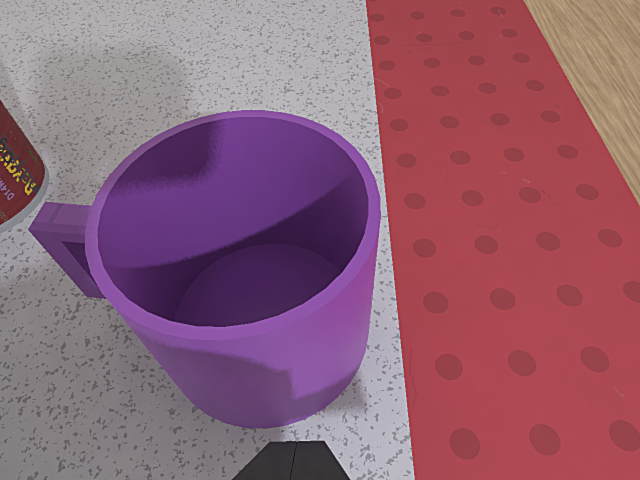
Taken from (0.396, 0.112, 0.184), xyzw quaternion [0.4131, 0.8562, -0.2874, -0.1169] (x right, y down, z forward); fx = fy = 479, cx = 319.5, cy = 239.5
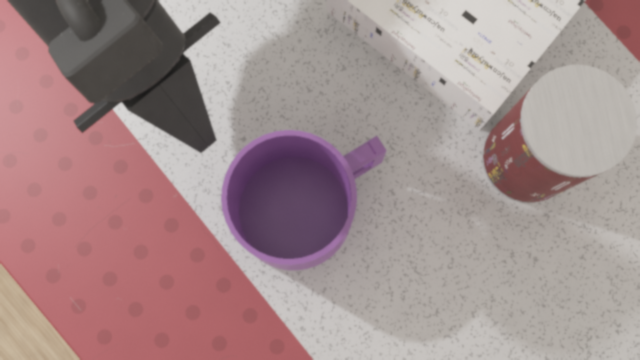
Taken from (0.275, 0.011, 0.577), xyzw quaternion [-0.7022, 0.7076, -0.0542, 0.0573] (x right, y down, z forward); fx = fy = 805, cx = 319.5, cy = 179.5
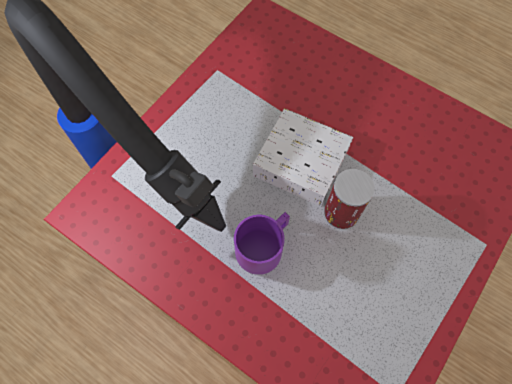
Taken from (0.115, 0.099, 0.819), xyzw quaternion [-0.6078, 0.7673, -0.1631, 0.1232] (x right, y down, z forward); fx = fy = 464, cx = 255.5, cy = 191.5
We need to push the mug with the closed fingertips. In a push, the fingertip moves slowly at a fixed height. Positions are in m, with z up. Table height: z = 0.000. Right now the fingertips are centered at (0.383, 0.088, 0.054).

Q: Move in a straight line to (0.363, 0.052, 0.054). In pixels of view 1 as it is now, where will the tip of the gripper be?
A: (252, 324)

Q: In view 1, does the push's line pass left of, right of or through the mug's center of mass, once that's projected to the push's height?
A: Through it

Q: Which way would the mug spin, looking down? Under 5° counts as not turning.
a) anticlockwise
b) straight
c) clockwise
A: b
